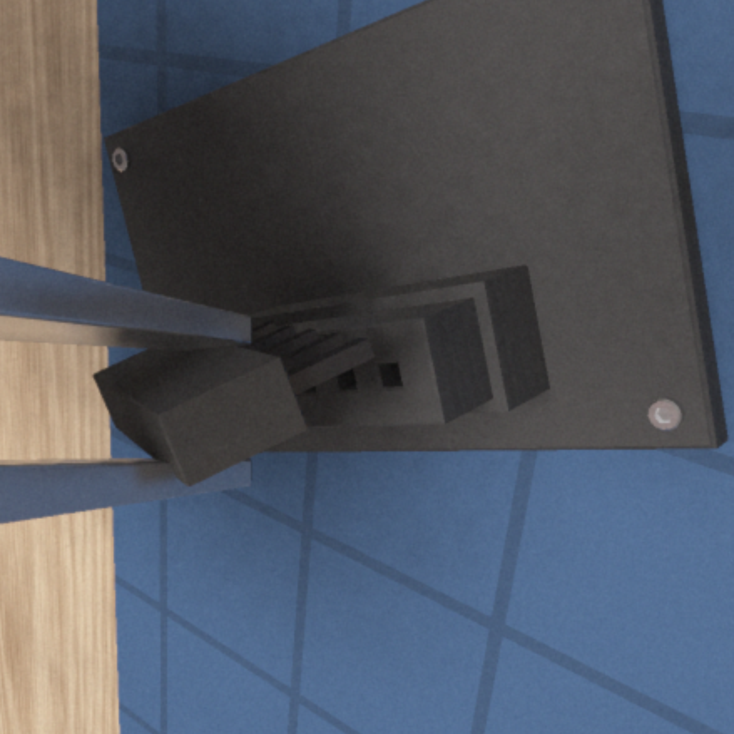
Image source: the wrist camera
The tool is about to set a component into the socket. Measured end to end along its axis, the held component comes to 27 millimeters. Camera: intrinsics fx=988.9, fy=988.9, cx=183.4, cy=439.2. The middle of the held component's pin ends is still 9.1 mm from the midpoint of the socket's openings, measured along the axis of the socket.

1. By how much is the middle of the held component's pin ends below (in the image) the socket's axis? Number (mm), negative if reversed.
-5.4
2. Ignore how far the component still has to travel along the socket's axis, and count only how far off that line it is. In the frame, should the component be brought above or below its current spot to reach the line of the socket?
Below
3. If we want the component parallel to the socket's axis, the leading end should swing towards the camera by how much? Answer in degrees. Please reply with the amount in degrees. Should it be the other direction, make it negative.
-28
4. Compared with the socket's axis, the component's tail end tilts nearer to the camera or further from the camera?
Further
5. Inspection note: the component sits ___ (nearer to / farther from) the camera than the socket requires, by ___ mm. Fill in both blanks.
Nearer to, 14.0 mm
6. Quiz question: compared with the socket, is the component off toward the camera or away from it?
Toward it
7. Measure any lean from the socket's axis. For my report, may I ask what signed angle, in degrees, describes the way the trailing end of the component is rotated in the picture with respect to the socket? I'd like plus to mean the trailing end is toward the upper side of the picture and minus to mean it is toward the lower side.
-4°
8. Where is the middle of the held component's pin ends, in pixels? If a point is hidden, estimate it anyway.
(315,337)
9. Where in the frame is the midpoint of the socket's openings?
(303,382)
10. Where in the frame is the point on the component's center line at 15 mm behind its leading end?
(216,383)
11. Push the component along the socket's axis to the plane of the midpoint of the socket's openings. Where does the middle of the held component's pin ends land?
(357,321)
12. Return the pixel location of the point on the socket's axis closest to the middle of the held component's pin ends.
(262,399)
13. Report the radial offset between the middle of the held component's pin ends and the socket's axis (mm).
15.0 mm
